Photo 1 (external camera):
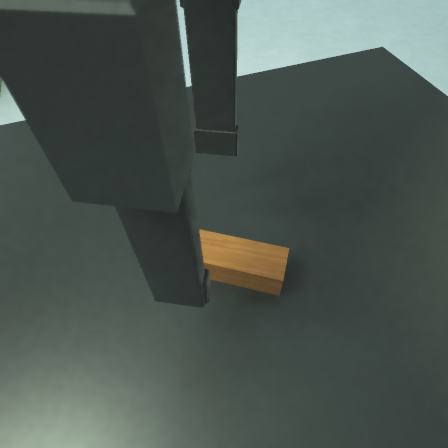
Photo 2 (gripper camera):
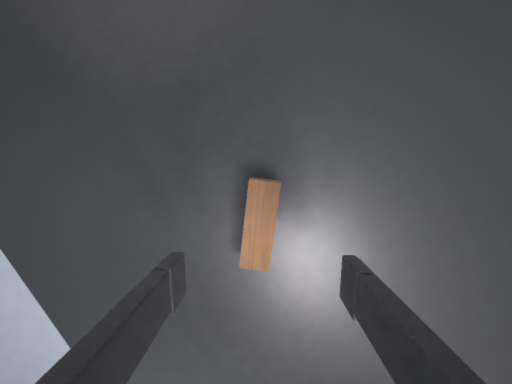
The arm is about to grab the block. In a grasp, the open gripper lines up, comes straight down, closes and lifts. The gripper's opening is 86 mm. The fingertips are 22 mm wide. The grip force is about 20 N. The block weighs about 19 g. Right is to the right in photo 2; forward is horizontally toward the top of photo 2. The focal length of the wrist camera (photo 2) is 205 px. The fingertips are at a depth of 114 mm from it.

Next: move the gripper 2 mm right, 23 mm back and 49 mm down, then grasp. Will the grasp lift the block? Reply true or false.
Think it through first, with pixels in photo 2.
Open fingertips: (211, 268) and (318, 270)
Their height above the table: 12 mm
Way in: clear.
The fingers overlap it by 8 mm from their tips.
Width at the pads: 22 mm
Once gripped, the pads press on it head-on.
Weight: about 19 g
Center of mass: (259, 223), 32 mm horizontally from the middle of where it's gripped
The pads can hold that.
Answer: true

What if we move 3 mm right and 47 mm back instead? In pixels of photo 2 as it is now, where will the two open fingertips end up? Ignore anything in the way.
(193, 346) and (340, 351)

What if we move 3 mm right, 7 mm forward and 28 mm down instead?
(205, 241) and (330, 243)
